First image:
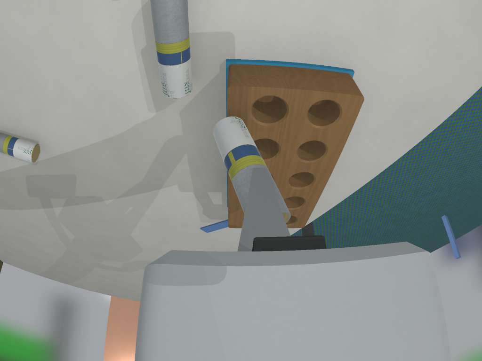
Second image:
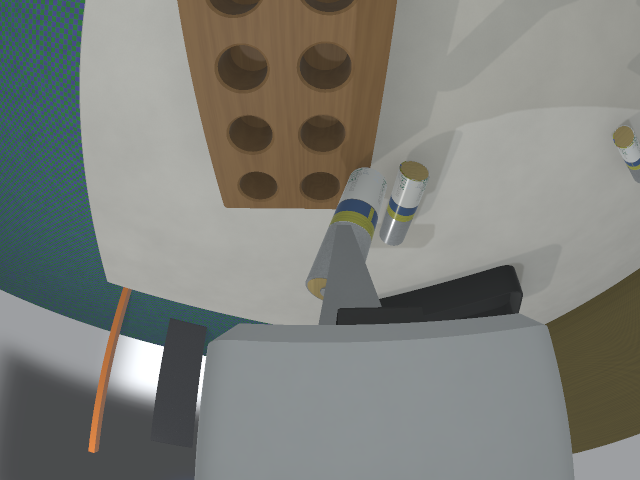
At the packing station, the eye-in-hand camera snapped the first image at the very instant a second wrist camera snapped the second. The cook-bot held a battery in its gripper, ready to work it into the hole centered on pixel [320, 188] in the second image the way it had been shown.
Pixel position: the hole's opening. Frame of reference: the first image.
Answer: x=269, y=111
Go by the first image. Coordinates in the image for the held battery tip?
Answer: x=228, y=128
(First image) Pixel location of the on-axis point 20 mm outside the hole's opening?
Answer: x=272, y=132
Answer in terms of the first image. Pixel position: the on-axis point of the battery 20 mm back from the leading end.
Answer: x=238, y=150
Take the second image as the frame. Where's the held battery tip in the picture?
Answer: x=368, y=182
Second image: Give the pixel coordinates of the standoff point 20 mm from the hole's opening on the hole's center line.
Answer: x=320, y=214
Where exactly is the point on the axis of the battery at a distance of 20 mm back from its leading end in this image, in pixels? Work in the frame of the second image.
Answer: x=359, y=207
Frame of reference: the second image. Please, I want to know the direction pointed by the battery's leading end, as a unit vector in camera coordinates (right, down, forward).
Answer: [0.32, -0.75, 0.58]
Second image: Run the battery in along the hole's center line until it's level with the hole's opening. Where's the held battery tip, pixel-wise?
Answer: x=367, y=175
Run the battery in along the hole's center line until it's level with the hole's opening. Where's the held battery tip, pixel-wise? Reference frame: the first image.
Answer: x=228, y=123
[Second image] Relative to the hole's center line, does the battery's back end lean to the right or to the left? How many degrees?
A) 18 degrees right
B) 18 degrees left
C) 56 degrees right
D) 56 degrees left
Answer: B
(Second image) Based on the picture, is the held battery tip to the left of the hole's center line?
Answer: No
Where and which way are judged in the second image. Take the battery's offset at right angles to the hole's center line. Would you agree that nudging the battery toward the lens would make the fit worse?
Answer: Yes
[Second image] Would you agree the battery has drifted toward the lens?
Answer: Yes
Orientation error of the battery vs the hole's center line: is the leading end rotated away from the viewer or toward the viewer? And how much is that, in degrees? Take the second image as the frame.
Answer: 4 degrees away
